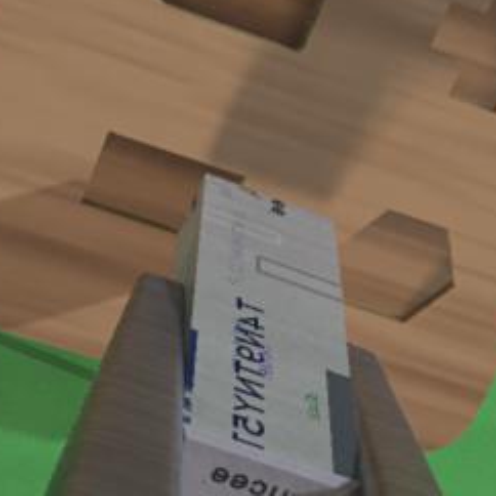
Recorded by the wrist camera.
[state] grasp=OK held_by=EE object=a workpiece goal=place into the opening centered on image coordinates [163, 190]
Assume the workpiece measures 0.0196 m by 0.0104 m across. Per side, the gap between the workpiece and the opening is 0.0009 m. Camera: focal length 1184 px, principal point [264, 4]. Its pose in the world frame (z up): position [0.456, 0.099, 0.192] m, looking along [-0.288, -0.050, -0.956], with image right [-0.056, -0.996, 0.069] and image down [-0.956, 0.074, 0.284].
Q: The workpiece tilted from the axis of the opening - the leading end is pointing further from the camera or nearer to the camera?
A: nearer
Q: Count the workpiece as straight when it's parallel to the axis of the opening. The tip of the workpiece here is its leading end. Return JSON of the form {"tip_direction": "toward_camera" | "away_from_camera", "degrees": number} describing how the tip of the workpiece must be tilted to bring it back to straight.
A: {"tip_direction": "away_from_camera", "degrees": 4.5}
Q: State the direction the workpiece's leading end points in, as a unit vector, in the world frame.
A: [0.08, -0.07, -0.99]
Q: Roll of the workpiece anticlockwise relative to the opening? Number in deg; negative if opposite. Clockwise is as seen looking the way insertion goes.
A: -1.1
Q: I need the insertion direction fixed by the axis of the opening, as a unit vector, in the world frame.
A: [0.00, 0.00, -1.00]
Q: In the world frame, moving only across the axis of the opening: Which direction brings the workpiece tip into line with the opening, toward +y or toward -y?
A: +y
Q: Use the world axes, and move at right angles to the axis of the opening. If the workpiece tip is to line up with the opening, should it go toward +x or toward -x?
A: +x
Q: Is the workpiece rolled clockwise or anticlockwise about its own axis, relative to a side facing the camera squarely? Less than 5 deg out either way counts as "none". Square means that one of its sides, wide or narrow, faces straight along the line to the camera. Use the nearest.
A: clockwise
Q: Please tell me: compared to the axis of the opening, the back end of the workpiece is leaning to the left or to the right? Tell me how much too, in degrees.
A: 4.1 deg left
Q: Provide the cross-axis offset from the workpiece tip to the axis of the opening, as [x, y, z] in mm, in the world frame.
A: [2.4, 13.1, 0.0]
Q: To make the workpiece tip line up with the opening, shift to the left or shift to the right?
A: left
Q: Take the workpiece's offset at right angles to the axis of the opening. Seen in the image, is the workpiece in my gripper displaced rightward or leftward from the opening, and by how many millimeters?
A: Rightward, 13.2 mm
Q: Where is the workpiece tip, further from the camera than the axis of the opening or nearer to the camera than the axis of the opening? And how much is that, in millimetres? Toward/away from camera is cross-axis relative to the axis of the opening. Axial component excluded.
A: 2.2 mm further
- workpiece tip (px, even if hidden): [255, 222]
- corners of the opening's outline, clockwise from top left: [108, 130], [245, 177], [216, 247], [80, 203]
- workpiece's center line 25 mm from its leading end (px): [254, 331]
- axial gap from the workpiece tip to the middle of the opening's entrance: 8.1 mm
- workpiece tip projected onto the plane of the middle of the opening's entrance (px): [252, 197]
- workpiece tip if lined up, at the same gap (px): [162, 215]
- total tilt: 6.1 deg
